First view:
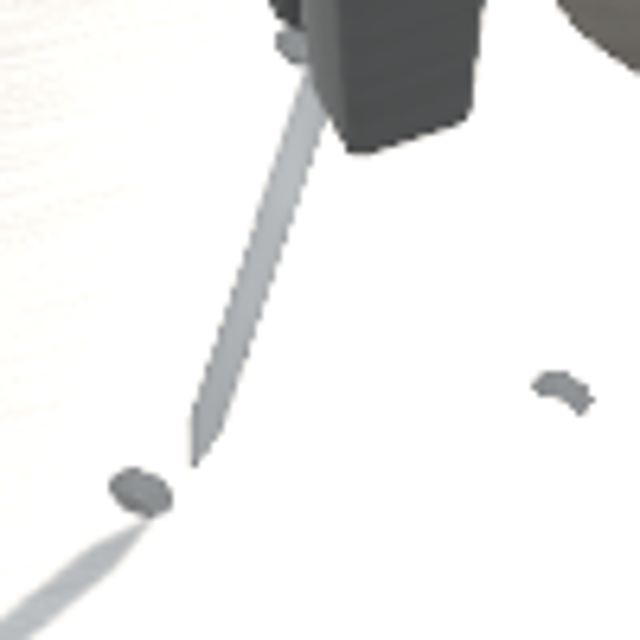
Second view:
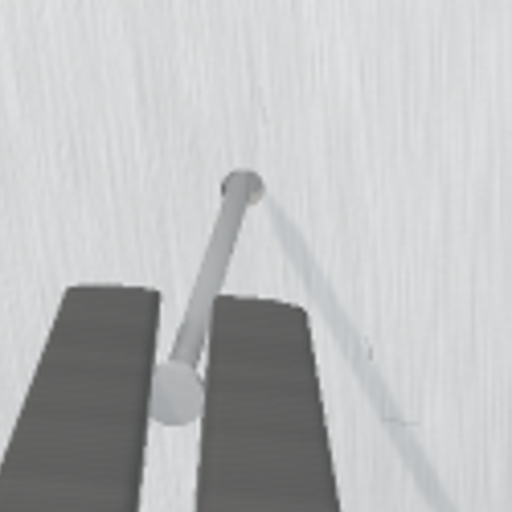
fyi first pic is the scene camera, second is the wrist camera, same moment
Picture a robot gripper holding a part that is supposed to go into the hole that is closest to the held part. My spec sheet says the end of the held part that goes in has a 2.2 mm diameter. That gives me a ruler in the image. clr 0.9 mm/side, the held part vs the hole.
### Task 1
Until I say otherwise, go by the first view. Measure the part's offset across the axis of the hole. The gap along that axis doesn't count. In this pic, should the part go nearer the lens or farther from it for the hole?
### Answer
Nearer

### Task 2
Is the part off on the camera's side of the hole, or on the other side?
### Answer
the other side

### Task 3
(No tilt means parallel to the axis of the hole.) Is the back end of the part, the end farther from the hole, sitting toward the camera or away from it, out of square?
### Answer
Away from it

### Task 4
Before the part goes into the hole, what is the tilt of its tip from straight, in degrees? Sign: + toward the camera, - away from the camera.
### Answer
+6°

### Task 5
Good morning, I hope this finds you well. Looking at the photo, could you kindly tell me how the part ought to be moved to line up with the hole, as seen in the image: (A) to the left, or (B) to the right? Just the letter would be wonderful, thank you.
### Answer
A

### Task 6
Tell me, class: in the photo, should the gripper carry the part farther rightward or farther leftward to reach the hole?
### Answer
It should carry it farther leftward.

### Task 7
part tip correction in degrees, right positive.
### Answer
-4

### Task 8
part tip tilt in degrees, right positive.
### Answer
4

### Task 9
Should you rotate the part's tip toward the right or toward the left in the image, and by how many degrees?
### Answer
Toward the left, 4°
